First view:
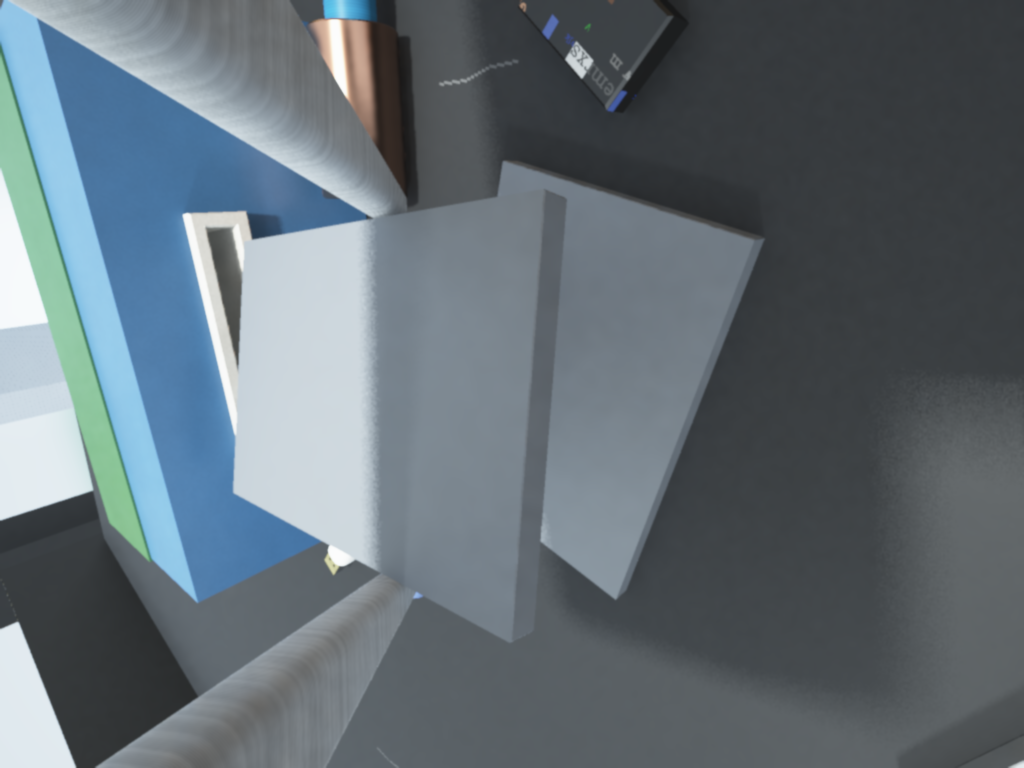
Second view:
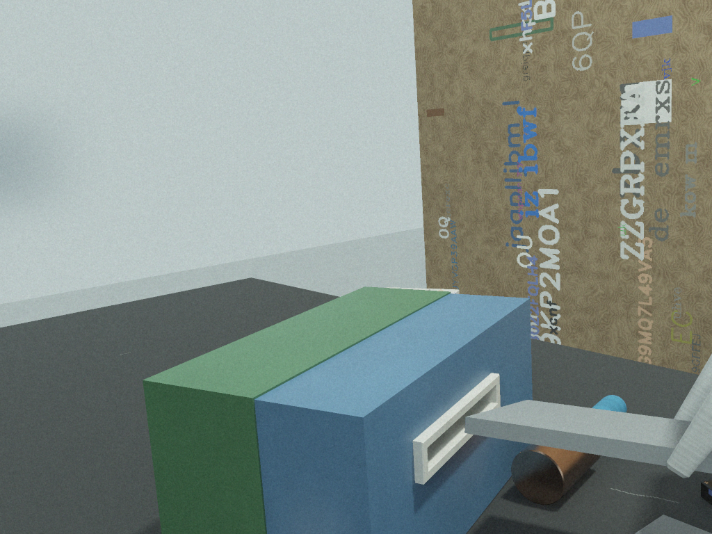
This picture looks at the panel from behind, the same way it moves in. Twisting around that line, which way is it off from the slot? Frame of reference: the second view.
Clockwise.
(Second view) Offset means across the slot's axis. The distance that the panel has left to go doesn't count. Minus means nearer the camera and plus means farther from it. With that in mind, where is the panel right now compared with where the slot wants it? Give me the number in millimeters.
-5.5 mm
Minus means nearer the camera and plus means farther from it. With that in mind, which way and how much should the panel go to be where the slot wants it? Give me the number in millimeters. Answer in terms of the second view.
+5.5 mm
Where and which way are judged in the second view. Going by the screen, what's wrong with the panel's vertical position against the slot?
It's high
